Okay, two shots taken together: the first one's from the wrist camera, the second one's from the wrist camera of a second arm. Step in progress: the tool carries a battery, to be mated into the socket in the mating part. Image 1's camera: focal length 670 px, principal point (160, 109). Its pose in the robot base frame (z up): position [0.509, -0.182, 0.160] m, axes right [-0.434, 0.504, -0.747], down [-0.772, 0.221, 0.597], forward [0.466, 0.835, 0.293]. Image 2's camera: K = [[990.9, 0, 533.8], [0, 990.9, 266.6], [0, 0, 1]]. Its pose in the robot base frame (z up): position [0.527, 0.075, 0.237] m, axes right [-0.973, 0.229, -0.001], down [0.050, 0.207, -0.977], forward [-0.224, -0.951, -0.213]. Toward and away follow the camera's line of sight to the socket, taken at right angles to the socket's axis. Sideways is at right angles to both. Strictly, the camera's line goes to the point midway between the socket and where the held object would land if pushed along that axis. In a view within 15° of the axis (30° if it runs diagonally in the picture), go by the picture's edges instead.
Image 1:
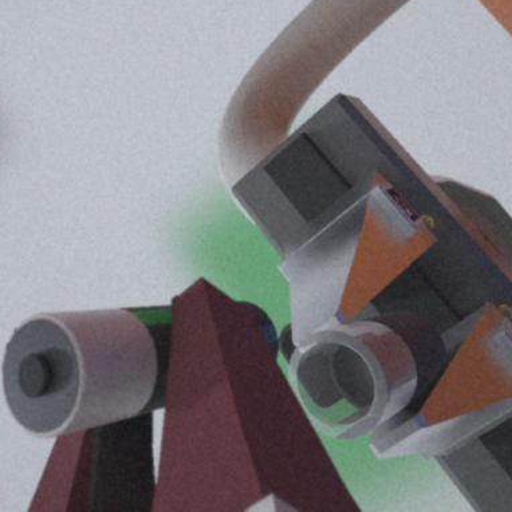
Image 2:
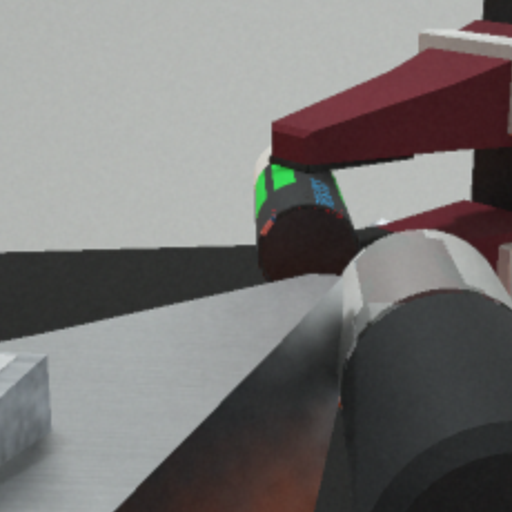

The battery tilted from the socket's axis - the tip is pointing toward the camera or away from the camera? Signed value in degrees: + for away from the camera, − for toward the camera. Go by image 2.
+1
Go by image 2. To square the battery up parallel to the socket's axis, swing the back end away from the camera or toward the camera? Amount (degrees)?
1 degree away
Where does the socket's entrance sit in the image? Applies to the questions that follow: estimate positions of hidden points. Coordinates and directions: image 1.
(335, 383)
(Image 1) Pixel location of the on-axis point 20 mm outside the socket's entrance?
(294, 402)
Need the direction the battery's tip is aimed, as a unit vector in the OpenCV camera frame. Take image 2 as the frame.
[0.27, 0.30, -0.92]
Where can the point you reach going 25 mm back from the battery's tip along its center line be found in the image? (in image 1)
(161, 355)
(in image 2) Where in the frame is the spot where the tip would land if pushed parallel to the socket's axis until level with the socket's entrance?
(313, 314)
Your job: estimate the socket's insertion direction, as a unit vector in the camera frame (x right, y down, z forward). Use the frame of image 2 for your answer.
[0.23, 0.30, -0.93]
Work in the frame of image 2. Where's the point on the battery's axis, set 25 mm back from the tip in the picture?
(300, 209)
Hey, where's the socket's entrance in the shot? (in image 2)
(418, 312)
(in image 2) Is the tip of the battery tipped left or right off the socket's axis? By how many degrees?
2 degrees right
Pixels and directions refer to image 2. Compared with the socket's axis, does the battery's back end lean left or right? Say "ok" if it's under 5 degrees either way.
ok
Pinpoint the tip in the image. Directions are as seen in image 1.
(243, 341)
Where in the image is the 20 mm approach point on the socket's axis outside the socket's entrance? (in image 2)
(401, 263)
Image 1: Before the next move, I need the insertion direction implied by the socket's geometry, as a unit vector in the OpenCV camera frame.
[0.57, 0.17, 0.80]
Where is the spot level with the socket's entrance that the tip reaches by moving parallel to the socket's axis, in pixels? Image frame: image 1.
(300, 328)
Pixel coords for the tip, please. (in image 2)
(309, 252)
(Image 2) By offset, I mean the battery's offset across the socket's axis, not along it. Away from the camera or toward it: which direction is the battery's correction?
Away from the camera.
